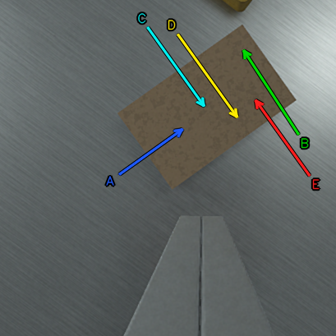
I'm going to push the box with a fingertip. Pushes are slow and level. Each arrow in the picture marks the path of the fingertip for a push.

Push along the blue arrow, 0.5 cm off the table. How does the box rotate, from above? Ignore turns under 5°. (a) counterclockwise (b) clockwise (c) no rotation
c
